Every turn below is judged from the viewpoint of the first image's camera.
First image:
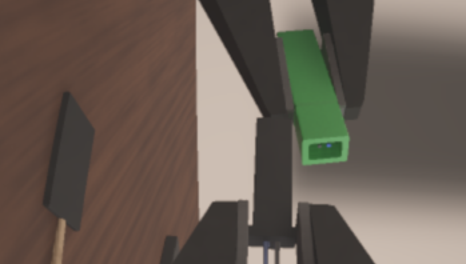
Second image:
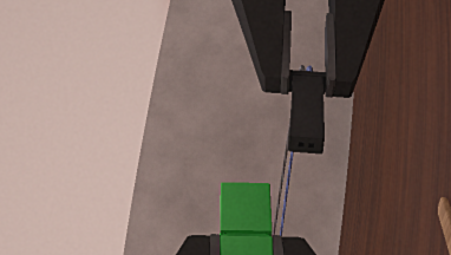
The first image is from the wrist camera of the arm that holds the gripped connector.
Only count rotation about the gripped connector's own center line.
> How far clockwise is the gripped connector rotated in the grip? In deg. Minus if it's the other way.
-0.1
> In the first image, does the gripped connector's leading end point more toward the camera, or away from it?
Away
